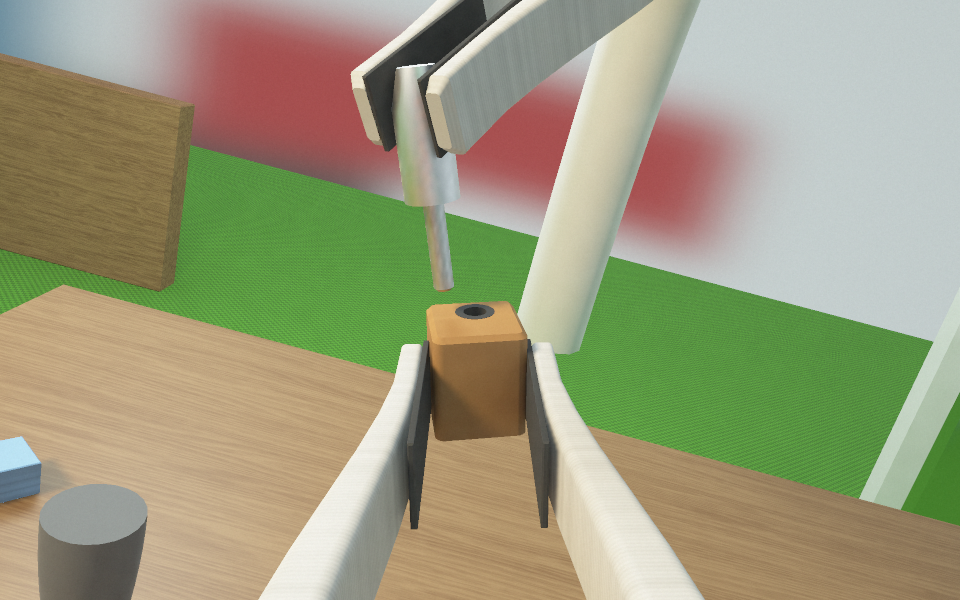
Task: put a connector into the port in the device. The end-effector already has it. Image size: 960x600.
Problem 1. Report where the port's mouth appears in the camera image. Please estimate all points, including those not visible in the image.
(474, 311)
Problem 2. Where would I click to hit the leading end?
(444, 289)
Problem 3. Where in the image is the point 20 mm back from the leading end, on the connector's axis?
(431, 189)
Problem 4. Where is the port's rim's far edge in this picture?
(474, 307)
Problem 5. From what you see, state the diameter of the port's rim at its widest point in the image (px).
23
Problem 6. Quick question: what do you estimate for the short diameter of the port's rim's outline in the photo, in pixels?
9
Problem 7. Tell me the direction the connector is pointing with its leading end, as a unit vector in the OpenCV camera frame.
[0.11, 0.93, 0.34]
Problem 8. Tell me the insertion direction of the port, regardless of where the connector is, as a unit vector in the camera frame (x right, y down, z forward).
[0.00, 0.93, 0.37]
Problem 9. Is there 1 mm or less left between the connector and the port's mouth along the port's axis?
No
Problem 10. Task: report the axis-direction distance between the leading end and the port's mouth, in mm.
4.6
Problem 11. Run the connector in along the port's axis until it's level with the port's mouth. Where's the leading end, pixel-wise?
(444, 311)
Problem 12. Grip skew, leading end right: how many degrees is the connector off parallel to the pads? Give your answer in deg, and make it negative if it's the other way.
6
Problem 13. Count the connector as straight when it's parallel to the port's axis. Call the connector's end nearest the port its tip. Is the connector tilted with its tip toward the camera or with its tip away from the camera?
It's tilted 2° with its tip toward the camera.
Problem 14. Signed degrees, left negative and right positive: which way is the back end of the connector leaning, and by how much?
-6°
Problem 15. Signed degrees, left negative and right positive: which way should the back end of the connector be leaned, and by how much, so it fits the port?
+6°
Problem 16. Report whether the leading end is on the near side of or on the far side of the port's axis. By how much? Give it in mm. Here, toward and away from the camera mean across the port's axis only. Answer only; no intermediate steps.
0.4 mm to the far side
